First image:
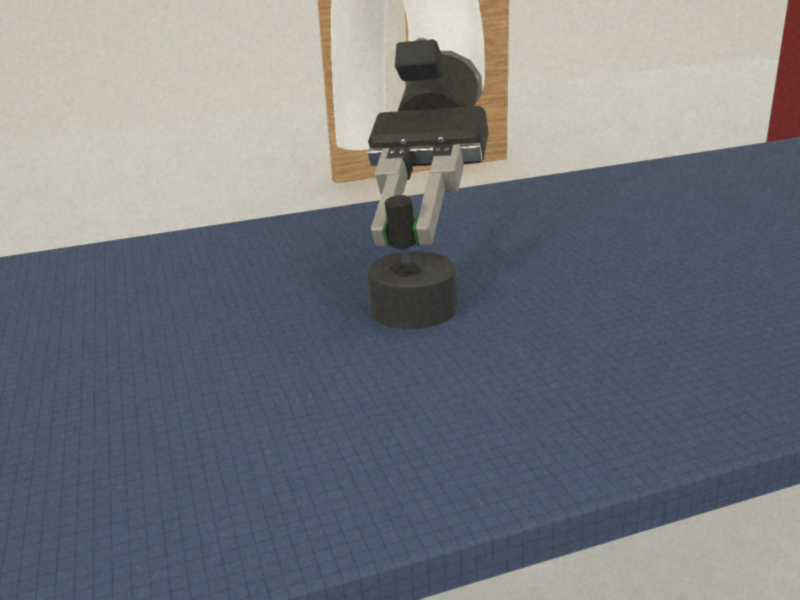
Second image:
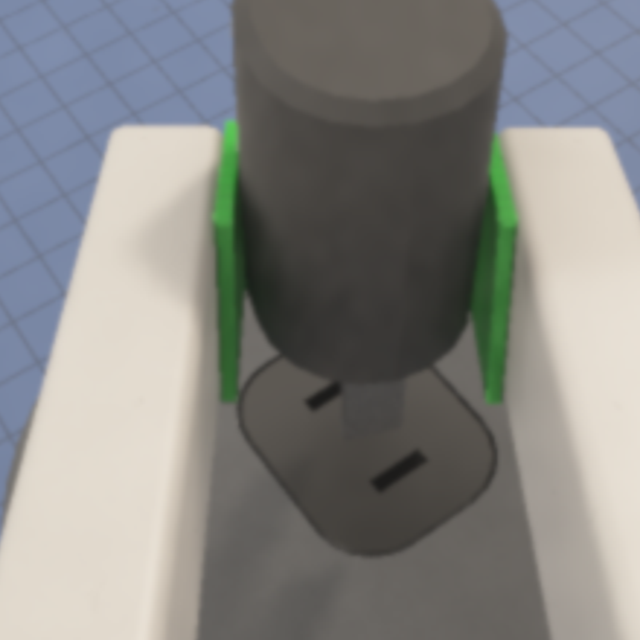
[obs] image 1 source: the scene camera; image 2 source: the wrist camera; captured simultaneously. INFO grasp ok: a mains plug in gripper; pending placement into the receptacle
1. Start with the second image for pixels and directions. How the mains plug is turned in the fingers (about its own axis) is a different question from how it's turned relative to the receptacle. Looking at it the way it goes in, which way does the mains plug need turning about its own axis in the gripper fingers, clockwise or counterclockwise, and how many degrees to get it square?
17° clockwise
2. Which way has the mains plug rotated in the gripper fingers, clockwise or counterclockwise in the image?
Counterclockwise
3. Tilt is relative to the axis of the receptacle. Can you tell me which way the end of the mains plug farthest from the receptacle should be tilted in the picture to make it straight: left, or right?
Left
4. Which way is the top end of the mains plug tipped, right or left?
It's tipped right.
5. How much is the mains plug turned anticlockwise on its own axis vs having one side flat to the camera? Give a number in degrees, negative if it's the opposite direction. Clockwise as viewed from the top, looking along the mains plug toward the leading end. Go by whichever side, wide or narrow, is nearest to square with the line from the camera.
20
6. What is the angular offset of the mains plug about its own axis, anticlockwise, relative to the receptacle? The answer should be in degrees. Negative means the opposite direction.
-18
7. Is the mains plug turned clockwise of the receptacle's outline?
Yes.
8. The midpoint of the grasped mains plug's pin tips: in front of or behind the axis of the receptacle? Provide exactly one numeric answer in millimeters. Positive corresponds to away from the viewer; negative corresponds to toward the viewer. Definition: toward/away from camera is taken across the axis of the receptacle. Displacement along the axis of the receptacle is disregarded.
1.3
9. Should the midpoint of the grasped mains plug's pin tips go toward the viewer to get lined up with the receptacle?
Yes
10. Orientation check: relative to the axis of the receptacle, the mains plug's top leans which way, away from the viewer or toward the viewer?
Away
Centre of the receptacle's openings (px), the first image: [405, 269]
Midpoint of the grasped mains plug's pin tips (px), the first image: [406, 261]
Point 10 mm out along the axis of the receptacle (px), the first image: [405, 258]
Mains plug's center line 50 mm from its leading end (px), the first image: [398, 203]
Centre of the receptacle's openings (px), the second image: [364, 430]
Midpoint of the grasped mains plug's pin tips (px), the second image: [353, 382]
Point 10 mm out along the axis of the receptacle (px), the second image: [360, 382]
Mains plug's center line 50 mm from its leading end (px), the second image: [367, 35]
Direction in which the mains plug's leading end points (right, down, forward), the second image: [0.00, 0.68, 0.73]
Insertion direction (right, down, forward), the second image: [0.07, 0.64, 0.76]
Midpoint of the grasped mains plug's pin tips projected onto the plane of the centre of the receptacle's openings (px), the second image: [356, 420]
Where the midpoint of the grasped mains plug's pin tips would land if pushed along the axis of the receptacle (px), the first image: [406, 270]
